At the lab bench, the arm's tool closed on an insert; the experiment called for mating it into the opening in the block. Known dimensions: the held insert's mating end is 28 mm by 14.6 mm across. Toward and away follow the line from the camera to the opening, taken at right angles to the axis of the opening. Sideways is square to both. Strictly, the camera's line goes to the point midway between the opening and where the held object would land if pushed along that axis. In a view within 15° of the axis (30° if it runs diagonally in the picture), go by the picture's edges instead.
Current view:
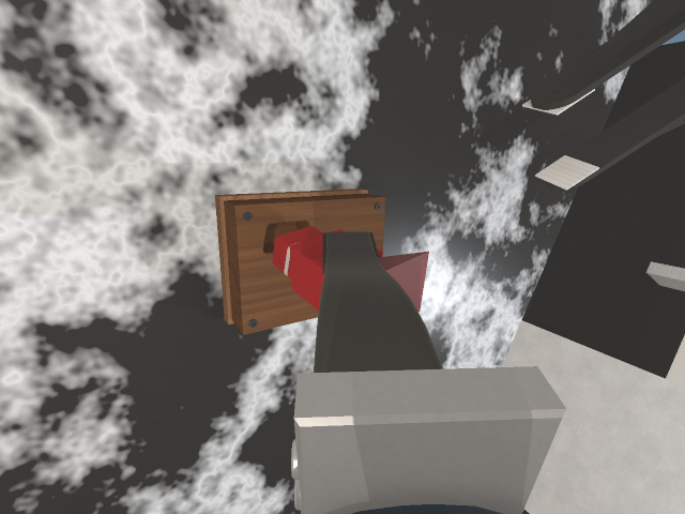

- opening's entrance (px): (289, 236)
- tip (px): (295, 243)
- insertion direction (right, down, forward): [-0.52, -0.23, 0.82]
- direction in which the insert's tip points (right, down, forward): [-0.63, -0.40, 0.67]
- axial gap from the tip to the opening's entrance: 10 mm
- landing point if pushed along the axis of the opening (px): (286, 239)
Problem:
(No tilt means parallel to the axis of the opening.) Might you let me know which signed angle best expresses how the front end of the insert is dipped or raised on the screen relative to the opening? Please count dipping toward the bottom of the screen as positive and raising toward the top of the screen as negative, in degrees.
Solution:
-5.7°
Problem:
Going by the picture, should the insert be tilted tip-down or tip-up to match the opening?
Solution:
tip-down
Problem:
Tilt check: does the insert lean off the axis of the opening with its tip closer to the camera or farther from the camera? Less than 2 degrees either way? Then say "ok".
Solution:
closer
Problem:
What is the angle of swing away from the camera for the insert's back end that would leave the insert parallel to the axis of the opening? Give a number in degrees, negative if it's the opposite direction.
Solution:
-13.2
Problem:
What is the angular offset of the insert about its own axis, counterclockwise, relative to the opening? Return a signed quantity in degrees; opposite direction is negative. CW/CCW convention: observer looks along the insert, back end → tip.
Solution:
+7.9
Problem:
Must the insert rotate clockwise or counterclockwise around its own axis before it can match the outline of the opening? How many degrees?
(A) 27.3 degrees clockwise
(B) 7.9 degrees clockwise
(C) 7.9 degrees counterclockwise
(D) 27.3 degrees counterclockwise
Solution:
B
